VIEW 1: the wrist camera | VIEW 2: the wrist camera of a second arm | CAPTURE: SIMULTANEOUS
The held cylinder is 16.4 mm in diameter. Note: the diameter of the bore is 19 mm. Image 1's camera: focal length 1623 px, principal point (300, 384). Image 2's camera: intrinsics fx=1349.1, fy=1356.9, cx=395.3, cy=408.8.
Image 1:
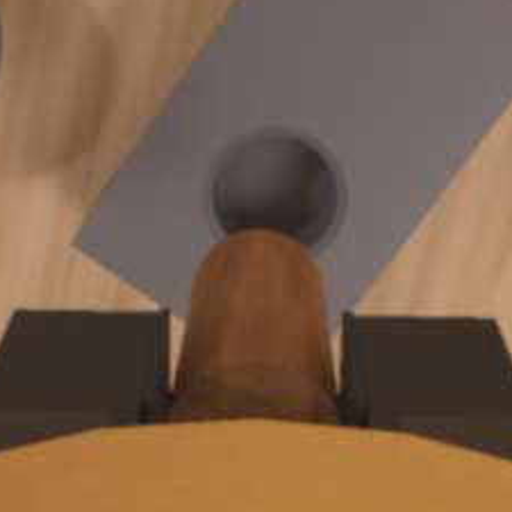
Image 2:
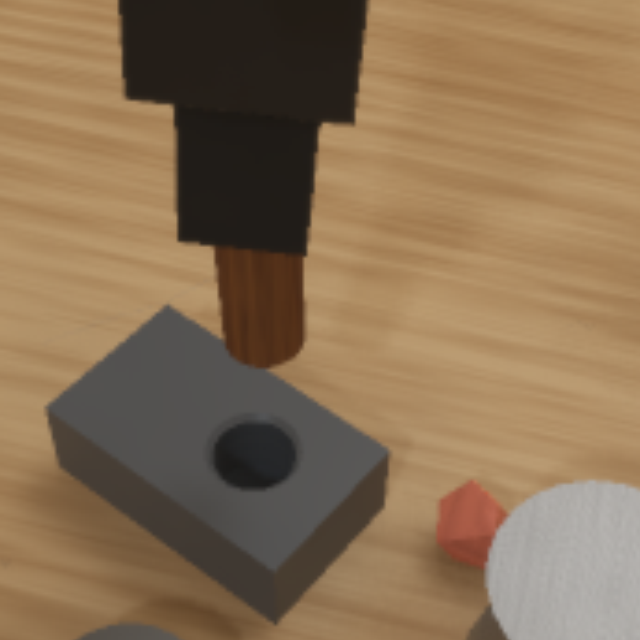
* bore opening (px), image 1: (274, 199)
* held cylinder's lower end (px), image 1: (258, 293)
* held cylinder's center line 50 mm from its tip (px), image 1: (254, 409)
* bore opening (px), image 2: (253, 451)
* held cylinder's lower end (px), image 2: (264, 335)
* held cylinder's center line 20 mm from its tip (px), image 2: (259, 267)
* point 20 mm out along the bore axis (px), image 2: (251, 397)
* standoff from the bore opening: 44 mm
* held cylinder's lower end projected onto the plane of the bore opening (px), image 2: (267, 460)
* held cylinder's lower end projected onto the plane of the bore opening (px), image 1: (259, 221)
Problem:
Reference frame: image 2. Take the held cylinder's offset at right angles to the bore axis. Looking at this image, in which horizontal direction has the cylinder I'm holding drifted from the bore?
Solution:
To the right.
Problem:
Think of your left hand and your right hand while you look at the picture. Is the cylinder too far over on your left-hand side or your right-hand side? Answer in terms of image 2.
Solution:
It's too far over on the right-hand side.
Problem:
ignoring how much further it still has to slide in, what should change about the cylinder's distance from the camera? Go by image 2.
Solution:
make it farther
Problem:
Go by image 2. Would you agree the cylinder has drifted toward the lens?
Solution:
Yes
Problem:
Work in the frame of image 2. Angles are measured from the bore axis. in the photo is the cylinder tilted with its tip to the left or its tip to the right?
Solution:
right
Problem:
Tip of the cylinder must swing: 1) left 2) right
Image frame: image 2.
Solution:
1
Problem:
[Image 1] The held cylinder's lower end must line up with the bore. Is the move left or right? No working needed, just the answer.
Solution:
right
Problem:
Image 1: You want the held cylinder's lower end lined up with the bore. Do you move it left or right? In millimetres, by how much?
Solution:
right, 2 mm
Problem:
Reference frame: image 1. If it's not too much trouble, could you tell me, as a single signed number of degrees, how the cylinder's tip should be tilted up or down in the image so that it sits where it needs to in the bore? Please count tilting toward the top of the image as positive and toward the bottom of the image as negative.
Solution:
+1.8°
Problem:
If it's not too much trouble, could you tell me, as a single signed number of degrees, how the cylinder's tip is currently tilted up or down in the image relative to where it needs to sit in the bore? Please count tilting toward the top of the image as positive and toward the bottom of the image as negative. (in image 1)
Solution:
-1.8°
